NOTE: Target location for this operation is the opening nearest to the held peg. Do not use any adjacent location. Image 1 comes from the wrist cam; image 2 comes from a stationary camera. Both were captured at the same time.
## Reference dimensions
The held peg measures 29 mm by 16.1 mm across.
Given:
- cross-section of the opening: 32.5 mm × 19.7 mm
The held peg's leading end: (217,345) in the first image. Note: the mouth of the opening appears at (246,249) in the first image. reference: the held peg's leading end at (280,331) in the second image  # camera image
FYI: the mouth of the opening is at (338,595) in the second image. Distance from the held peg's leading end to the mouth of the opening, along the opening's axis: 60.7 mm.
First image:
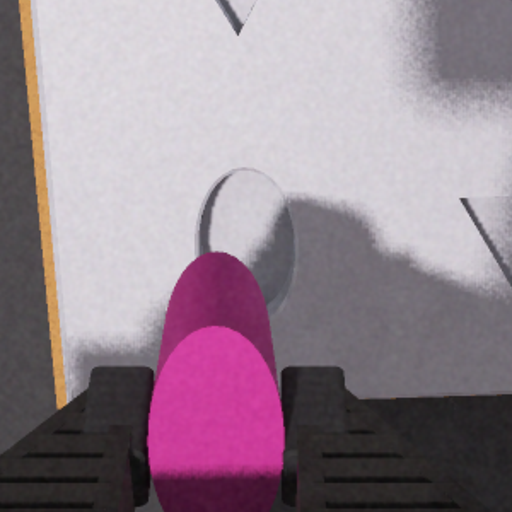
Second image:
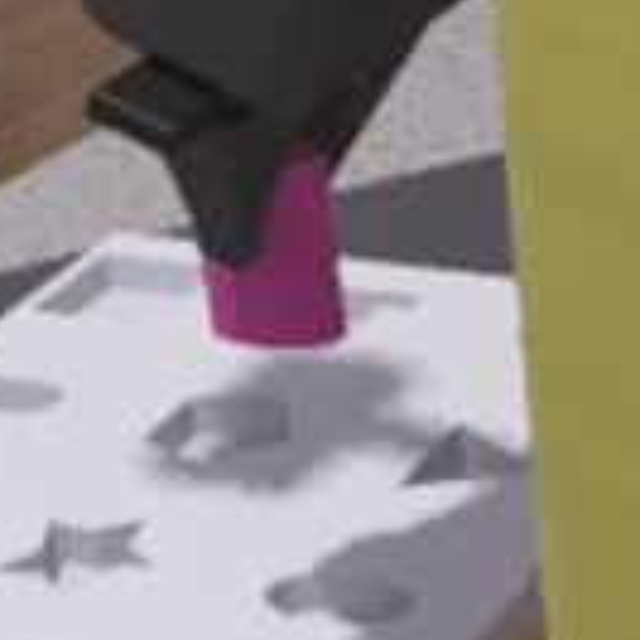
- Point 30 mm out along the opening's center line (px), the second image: (319,465)
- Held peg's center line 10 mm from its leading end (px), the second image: (272,282)
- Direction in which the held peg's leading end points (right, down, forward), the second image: [0.06, 0.89, 0.46]
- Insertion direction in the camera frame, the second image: [0.05, 0.87, 0.50]
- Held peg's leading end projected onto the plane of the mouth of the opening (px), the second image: (320,602)
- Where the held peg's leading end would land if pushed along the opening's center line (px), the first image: (229,239)
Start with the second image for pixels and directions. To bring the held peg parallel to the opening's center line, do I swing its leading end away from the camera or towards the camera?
Away
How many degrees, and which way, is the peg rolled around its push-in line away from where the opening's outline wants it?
2.0° clockwise.
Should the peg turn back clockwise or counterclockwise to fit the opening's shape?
counterclockwise
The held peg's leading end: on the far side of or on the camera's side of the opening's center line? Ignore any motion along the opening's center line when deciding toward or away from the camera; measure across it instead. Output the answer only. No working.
Camera's side
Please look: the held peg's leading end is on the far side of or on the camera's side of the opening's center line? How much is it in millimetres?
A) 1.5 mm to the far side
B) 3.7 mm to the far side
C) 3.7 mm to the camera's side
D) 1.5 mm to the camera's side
D
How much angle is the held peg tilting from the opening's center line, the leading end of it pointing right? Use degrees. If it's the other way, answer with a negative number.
0.4
